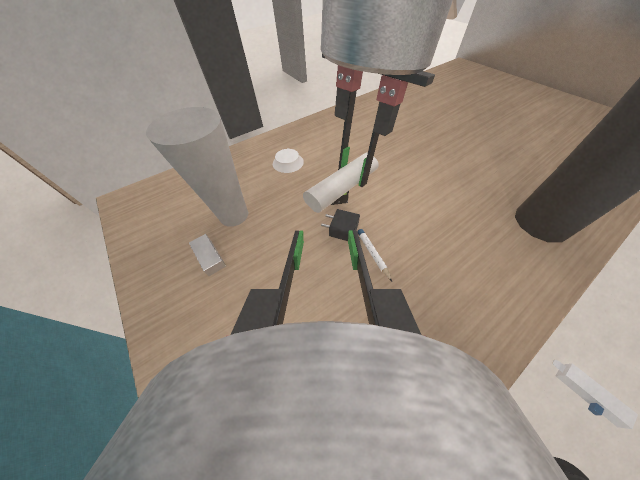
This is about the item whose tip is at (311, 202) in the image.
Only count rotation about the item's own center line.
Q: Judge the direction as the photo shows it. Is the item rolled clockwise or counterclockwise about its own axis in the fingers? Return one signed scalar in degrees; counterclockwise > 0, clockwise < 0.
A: -20
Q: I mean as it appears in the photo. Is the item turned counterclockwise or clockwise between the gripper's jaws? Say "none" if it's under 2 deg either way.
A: clockwise
